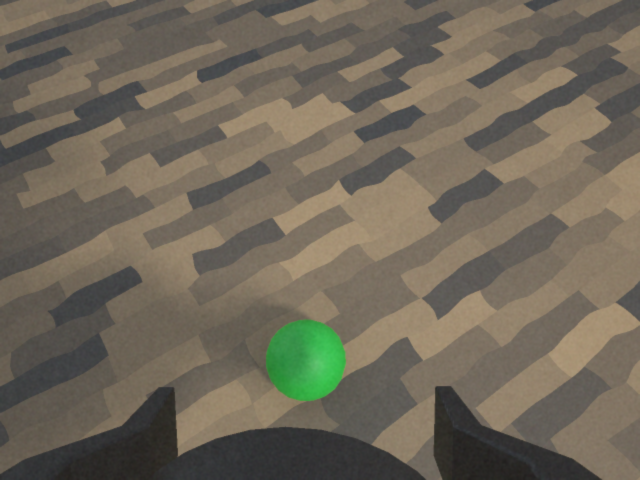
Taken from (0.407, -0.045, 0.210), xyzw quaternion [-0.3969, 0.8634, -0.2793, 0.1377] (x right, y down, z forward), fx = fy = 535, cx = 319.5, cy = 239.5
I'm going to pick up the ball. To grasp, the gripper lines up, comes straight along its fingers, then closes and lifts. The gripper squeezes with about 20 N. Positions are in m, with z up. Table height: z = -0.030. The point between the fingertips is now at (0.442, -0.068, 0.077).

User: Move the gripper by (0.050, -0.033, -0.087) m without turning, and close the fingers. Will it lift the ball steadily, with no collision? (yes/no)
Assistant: yes

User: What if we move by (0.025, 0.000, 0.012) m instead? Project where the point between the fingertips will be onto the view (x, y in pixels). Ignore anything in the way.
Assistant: (239, 330)

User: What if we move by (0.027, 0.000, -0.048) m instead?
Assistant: (260, 407)

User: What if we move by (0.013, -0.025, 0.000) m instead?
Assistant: (344, 328)

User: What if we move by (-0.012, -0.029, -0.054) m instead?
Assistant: (399, 443)
